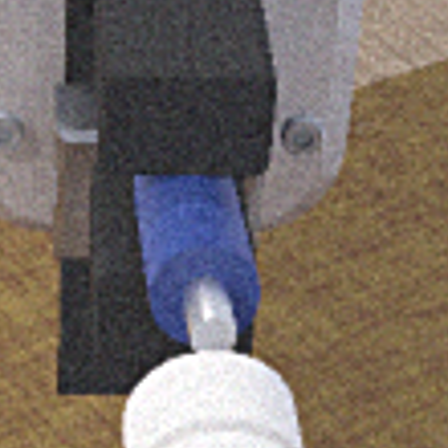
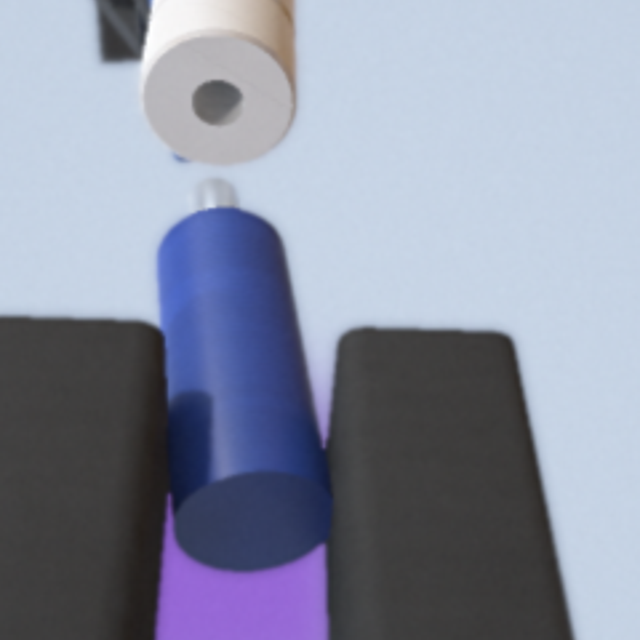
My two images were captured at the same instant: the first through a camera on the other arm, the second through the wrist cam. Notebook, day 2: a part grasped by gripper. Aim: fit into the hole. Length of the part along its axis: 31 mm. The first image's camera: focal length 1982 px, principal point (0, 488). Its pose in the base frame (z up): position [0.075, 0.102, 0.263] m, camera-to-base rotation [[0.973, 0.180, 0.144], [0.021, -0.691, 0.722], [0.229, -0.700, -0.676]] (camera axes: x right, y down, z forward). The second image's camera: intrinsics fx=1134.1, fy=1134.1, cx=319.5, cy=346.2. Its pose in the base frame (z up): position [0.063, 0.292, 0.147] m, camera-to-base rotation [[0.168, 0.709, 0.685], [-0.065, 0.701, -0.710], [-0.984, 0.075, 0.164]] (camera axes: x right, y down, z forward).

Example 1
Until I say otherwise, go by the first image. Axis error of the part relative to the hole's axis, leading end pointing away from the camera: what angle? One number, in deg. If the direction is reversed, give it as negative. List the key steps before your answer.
Leading end at (213, 337)
30 mm back along its center line: (183, 187)
If it were straight, that would be at (185, 152)
The difference has a component of 33.6 px further from the camera
At about 9.51 px/mm, that's 33.6 / 9.51 = 3.5 mm
Its rear end leans asin(3.5 / 30) = 7° that way, so its leading end points nearer to the camera
So: -7

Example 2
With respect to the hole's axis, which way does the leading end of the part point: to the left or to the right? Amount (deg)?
1 deg right

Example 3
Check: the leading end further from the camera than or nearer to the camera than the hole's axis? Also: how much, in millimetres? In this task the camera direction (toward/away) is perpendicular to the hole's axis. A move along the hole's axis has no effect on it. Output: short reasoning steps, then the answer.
The first image: leading end at (213, 337), hole at (208, 418)
The second image: leading end at (213, 196), hole at (218, 103)
Let g be the gap along the axis, d the offset away from the first image's camera, and s the offset to the right in the first image
s ≈ 1.2 mm
In the first image it looks 6.3 mm out along the axis: 0.6 g - 0.8 d + 0.01 s = 6.3
In the second image it looks 0.2 mm across the axis (right is positive): 0.99 d - 0.12 s = 0.2
Solving: g = 10.9 mm, d = 0.3 mm
So: 0.3 mm further

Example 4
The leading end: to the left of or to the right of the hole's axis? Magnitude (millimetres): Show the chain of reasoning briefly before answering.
Leading end at (213, 337), hole at (208, 418)
Gap along the axis ≈ 10.9 mm
Pushed straight in, it lands at (225, 420)
Its miss has a component of 16.3 px to the right
Scale that way ≈ 13.36 px/mm
Offset = 16.3 / 13.36 = 1.2 mm
So: 1.2 mm right
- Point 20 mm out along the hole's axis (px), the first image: (189, 275)
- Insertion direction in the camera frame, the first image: [0.00, 0.63, -0.78]
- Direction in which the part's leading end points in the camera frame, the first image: [0.00, 0.53, -0.85]
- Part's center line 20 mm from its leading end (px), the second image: (237, 387)
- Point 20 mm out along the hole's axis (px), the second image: (206, 260)
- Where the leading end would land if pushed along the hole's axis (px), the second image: (219, 116)
